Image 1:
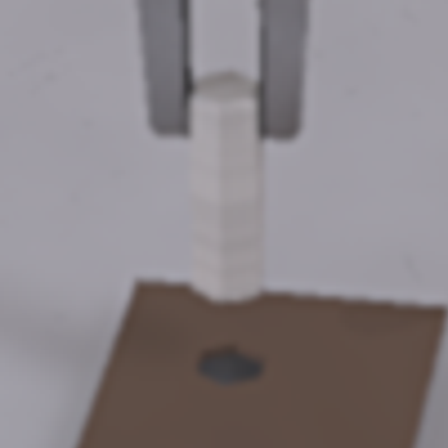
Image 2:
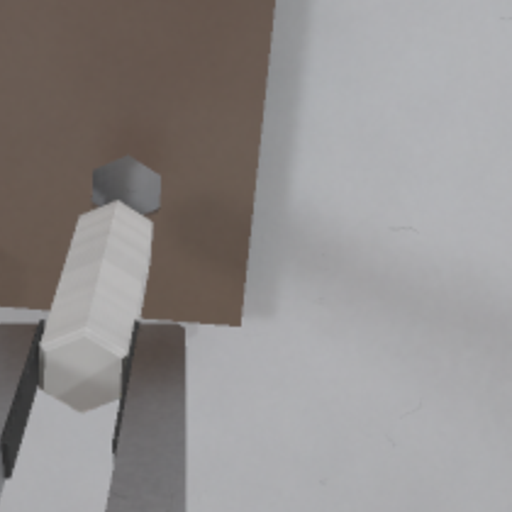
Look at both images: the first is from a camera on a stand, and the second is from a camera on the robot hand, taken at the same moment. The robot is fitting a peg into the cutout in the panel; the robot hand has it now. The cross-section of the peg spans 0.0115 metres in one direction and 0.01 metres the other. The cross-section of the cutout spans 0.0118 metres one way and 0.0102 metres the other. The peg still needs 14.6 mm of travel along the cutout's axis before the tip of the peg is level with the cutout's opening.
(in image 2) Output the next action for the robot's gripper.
It's lined up and straight, so guide it straight in.
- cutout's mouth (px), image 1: [231, 364]
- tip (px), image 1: [229, 284]
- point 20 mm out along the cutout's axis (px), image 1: [228, 254]
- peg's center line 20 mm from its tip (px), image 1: [227, 172]
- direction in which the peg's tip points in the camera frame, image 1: [-0.01, 0.77, 0.63]
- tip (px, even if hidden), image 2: [115, 235]
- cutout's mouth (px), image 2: [125, 191]
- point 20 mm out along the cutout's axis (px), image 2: [111, 254]
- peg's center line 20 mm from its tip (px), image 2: [98, 309]
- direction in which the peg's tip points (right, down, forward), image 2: [0.01, -0.38, 0.92]
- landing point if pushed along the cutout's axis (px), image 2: [125, 191]
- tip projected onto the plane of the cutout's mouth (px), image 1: [230, 364]
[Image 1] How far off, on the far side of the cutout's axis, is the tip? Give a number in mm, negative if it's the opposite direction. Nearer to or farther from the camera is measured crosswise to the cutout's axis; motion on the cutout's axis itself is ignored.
0
